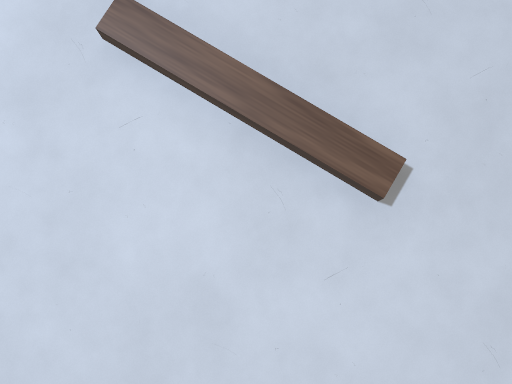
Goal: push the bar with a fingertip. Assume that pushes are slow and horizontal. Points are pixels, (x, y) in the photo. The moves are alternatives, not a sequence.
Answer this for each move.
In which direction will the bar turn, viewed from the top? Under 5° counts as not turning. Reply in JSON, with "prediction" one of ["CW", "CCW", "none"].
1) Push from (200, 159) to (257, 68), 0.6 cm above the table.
{"prediction": "CW"}
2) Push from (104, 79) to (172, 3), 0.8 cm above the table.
{"prediction": "CW"}
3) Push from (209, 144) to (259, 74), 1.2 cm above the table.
{"prediction": "CW"}
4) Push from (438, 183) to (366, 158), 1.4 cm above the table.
{"prediction": "none"}
